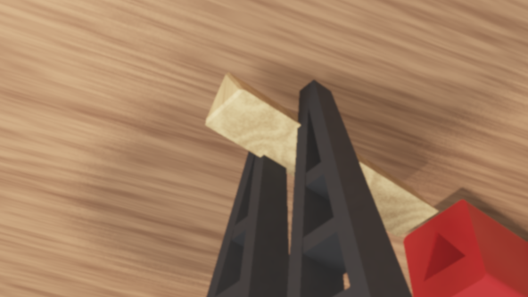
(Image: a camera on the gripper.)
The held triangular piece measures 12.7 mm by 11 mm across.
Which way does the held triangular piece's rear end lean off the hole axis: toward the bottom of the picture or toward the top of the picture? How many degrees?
1 degree down

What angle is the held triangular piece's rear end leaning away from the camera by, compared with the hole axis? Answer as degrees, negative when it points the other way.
0

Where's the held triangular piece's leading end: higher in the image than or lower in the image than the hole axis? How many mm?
5.7 mm higher

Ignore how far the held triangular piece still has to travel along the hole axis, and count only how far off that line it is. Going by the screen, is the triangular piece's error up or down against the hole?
The error is up on the screen.

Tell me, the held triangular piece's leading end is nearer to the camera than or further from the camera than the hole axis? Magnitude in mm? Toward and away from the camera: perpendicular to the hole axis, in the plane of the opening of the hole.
0.7 mm nearer

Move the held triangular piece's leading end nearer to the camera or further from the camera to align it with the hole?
Further
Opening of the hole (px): [441, 255]
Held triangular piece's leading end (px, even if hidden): [417, 212]
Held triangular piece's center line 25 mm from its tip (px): [340, 165]
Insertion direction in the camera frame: [0.75, 0.51, 0.42]
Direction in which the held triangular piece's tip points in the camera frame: [0.76, 0.50, 0.42]
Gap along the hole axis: 13.5 mm
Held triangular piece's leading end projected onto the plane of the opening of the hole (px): [454, 236]
